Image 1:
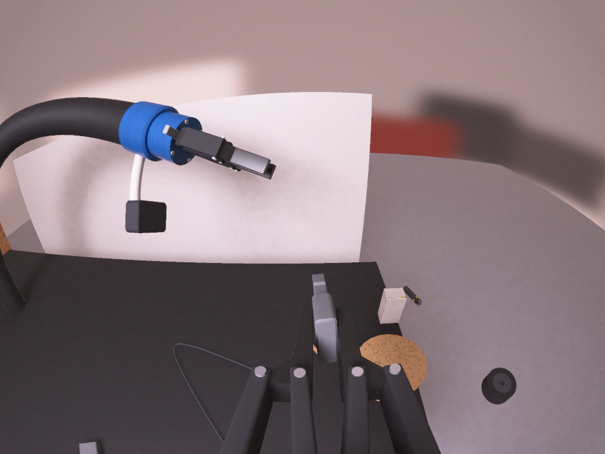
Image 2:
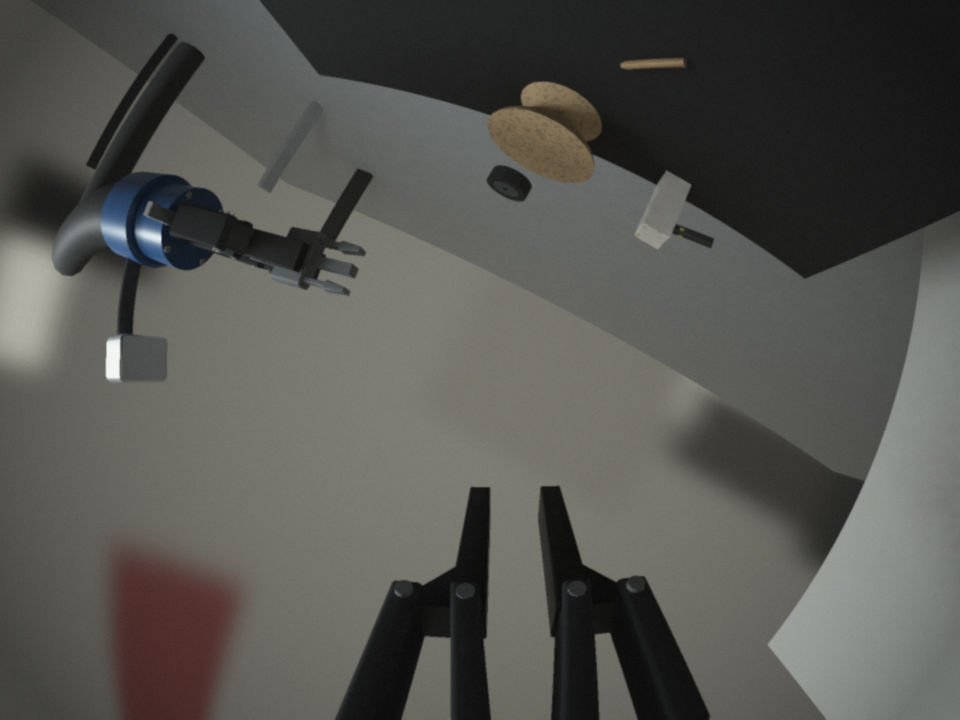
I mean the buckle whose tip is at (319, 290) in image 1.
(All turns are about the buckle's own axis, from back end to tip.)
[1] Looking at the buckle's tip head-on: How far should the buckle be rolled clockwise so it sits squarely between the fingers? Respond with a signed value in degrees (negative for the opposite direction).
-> -4
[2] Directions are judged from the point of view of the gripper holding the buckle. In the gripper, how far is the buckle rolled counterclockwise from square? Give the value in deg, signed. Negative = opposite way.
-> 4
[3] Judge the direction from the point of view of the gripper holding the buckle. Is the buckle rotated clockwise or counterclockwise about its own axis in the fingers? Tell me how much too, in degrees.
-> Counterclockwise, 4°
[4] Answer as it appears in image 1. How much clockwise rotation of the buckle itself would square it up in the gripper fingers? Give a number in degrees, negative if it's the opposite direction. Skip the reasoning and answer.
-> 4
